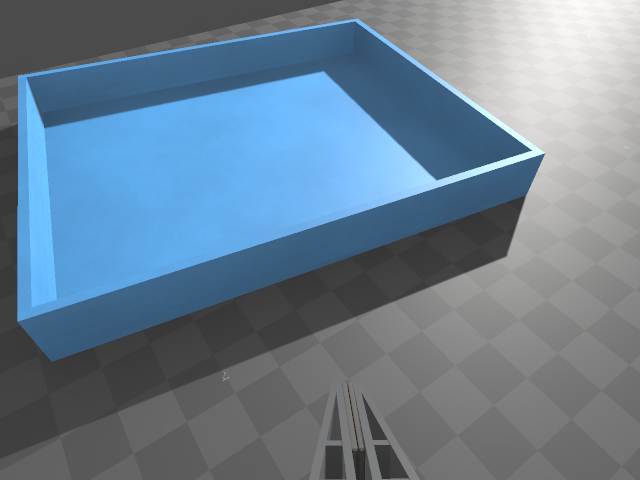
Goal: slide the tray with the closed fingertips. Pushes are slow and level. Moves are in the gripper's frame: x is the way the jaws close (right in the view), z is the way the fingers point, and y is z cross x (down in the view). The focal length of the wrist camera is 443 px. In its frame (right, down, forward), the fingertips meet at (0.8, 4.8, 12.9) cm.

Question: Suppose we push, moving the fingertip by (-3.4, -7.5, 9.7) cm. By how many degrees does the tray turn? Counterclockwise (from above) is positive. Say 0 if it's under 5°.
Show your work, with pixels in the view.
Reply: The push goes from (346, 404) to (262, 156).
In the view, it goes mostly up.
The center of mass is at (257, 141). Projected to the push's height, it's at (256, 128).
The push's line passes through the center of mass.
Pushing up, through the center of mass, slides it with almost no turn.
Answer: 0

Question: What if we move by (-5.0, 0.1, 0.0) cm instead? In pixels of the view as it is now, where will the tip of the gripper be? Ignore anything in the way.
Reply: (174, 409)

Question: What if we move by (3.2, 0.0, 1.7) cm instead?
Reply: (438, 376)

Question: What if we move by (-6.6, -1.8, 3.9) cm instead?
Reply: (160, 306)
